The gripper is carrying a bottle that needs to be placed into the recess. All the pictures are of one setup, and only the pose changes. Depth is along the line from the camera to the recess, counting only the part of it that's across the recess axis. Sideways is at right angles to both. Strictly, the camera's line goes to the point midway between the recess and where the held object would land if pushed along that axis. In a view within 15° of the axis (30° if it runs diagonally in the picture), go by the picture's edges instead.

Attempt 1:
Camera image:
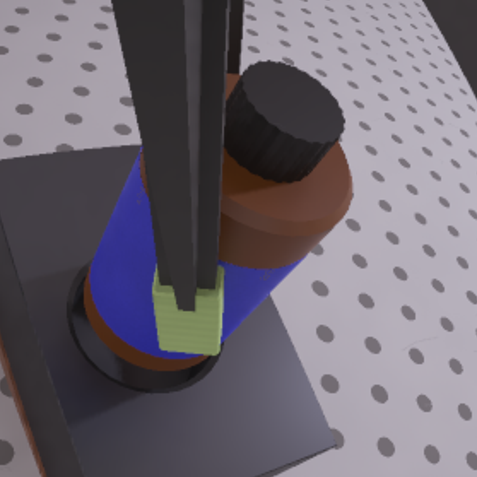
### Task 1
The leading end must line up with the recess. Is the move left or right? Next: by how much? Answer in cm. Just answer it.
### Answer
right, 0.01 cm
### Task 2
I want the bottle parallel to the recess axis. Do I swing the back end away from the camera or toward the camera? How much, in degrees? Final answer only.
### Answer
0°

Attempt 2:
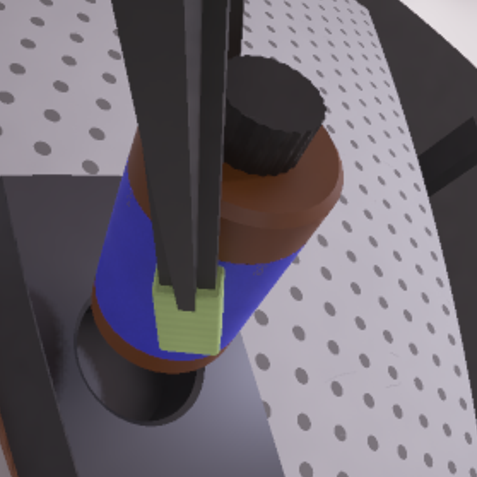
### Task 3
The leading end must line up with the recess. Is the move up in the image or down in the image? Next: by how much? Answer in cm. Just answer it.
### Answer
down, 0.79 cm
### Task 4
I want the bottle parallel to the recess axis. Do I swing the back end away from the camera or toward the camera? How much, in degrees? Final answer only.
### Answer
away, 12°

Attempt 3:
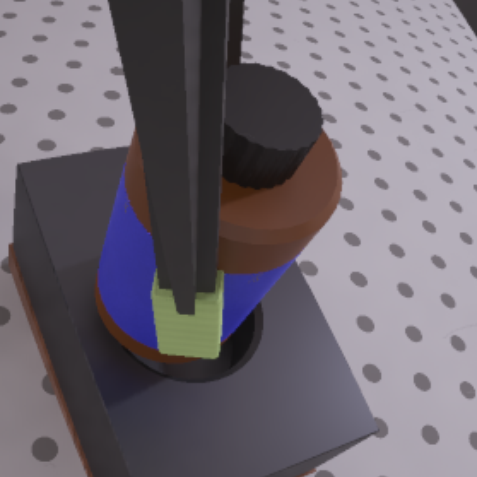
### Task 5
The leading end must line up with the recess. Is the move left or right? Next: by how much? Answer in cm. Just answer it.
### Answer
right, 0.64 cm
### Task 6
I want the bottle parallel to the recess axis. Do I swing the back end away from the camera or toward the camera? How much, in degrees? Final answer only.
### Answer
away, 5°

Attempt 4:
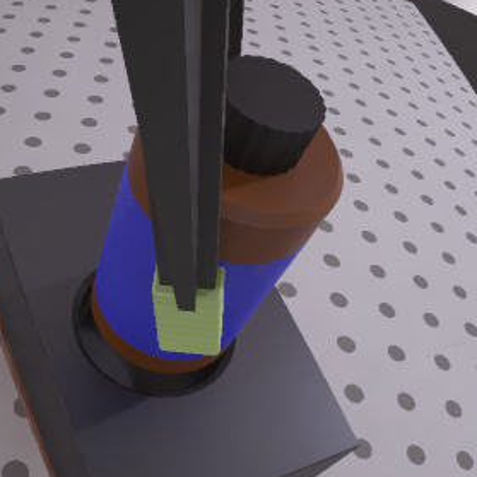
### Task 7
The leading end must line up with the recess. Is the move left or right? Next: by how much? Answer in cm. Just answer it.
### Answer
left, 0.06 cm
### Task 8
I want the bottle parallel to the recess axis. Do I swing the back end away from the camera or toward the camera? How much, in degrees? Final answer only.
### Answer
away, 4°

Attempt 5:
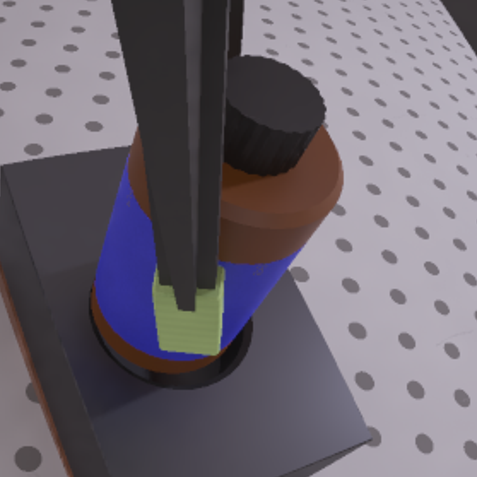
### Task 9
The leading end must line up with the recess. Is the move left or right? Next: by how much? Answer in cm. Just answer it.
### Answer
right, 0.28 cm
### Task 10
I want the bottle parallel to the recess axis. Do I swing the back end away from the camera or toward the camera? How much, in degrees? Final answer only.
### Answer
away, 1°

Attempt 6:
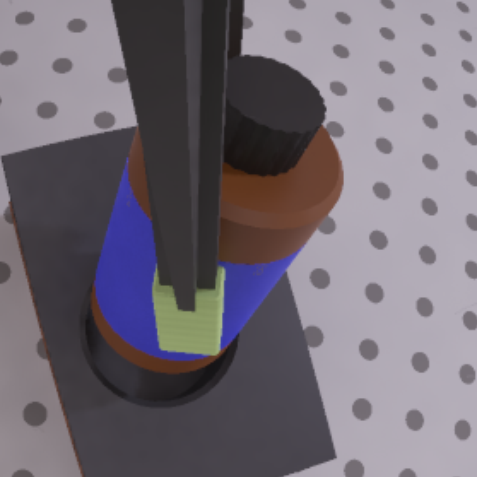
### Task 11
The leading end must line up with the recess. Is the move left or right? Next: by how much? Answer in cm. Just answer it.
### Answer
right, 0.05 cm
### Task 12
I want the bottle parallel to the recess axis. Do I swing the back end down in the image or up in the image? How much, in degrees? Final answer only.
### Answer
down, 20°

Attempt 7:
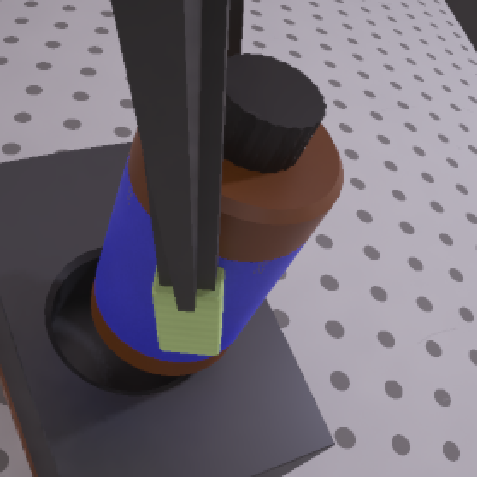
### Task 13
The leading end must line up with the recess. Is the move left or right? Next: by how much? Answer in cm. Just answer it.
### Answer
left, 0.81 cm
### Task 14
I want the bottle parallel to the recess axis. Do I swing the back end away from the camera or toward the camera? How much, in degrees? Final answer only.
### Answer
toward, 1°

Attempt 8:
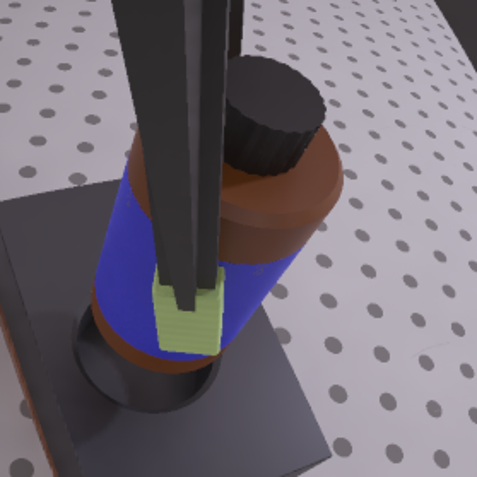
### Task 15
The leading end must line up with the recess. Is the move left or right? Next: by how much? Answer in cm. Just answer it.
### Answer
0.00 cm
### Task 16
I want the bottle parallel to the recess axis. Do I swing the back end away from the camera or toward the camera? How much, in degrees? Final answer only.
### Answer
0°
